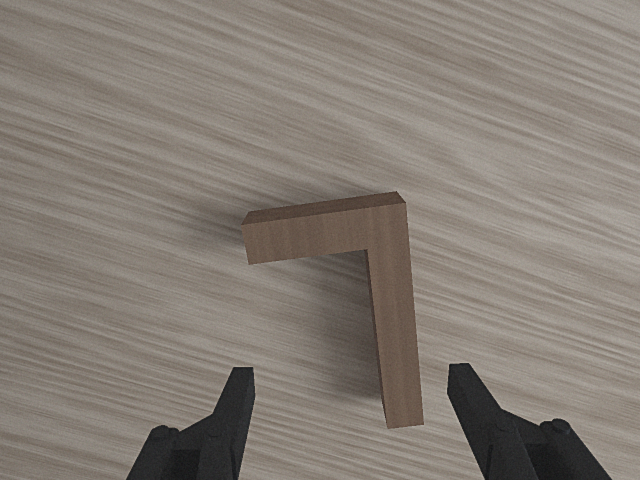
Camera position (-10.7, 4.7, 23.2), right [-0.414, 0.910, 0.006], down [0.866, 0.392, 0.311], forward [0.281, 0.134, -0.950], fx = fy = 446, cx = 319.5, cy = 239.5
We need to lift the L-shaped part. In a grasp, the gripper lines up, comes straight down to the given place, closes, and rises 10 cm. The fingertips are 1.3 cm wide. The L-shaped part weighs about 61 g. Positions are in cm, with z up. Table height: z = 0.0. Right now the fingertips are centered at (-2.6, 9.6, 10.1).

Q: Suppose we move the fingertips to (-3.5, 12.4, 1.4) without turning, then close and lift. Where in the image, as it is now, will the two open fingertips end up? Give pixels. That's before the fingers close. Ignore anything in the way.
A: (331, 286) and (456, 284)

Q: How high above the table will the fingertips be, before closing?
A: 1.4 cm

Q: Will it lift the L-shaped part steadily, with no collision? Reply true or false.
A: true

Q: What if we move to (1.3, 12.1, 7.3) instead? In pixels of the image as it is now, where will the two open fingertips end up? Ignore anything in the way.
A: (282, 432) and (435, 430)

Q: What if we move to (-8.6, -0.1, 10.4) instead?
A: (1, 91) and (247, 87)

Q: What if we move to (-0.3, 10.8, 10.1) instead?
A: (260, 441) and (444, 437)
